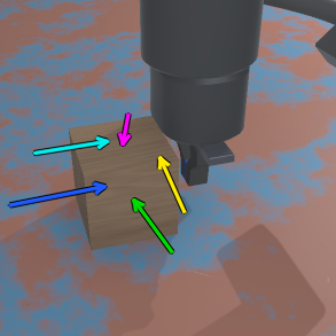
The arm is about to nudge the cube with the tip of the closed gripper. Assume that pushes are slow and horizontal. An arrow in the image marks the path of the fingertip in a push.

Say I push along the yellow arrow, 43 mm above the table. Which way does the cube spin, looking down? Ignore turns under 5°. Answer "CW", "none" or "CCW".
CCW
